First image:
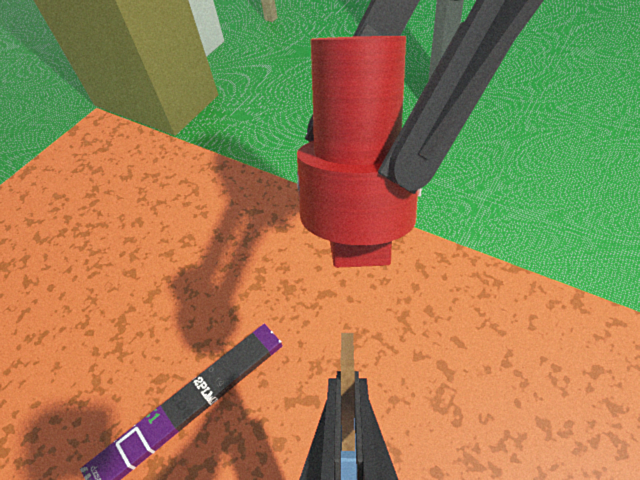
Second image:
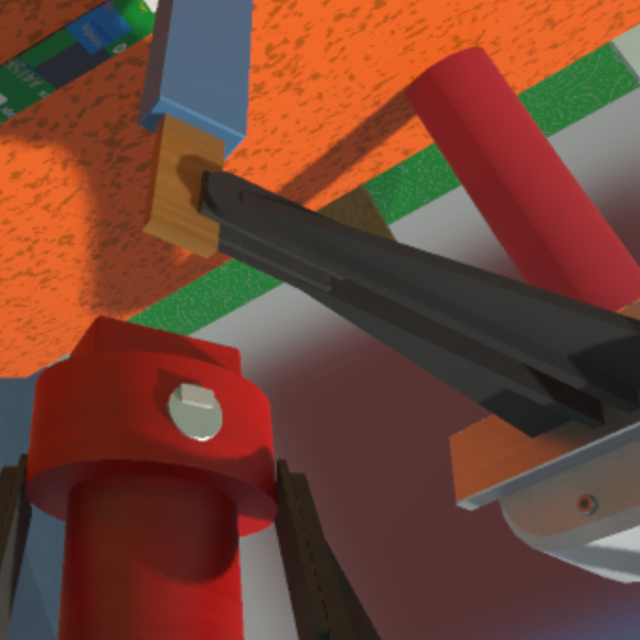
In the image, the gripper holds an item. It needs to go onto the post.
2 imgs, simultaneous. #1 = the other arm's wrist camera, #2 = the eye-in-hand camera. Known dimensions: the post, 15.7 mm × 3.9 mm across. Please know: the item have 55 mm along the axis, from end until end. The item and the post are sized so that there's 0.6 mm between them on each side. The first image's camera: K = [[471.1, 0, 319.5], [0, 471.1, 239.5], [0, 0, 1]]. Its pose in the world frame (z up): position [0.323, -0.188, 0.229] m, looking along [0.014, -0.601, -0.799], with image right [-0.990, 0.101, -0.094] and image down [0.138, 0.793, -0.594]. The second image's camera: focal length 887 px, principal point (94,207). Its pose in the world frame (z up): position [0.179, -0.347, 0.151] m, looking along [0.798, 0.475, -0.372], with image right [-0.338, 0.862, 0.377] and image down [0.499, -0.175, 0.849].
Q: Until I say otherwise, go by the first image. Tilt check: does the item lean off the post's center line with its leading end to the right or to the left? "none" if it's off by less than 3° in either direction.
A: none
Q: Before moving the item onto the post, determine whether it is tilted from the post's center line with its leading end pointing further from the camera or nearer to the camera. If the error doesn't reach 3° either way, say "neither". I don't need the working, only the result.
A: further
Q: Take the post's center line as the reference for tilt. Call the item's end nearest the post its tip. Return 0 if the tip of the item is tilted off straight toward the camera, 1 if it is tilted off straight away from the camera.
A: 1
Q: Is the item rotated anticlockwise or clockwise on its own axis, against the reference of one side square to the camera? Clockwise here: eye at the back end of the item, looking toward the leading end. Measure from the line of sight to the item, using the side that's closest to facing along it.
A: anticlockwise
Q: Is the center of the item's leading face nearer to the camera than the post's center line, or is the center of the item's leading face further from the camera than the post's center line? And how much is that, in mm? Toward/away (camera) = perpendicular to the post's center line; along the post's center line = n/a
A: further, 4.2 mm
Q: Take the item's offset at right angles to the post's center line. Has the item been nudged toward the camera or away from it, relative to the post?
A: Away from it
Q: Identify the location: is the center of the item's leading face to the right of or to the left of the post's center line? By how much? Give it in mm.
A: right, 3.1 mm
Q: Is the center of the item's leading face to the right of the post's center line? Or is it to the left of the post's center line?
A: right
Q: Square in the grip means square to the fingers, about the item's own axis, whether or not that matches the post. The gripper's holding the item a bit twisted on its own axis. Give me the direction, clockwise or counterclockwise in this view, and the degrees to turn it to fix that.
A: Counterclockwise, 23°
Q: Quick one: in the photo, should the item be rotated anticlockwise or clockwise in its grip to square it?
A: It should be rotated anticlockwise in its grip.
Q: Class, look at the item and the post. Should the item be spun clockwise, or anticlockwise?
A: clockwise
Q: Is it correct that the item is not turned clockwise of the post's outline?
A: Yes
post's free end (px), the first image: (347,345)
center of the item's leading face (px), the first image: (356,245)
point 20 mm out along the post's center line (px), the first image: (346,284)
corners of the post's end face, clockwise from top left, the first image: (340,332), (353,332), (354,360), (340,360)
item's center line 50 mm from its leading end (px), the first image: (357,61)
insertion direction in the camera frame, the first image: [0.03, 0.95, 0.31]
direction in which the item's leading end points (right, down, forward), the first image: [0.03, 0.91, 0.41]
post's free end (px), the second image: (179,239)
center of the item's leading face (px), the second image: (153,352)
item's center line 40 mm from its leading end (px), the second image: (151,585)
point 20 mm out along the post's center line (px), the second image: (171,320)
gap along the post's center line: 30.5 mm
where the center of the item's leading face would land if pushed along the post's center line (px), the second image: (169,223)
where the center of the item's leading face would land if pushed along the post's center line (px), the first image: (357,338)
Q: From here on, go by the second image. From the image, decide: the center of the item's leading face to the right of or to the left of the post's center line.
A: left
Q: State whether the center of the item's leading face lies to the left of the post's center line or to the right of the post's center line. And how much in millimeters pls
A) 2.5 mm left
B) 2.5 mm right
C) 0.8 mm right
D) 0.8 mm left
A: A
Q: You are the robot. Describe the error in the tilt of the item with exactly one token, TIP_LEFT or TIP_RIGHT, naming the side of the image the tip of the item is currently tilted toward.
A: TIP_LEFT
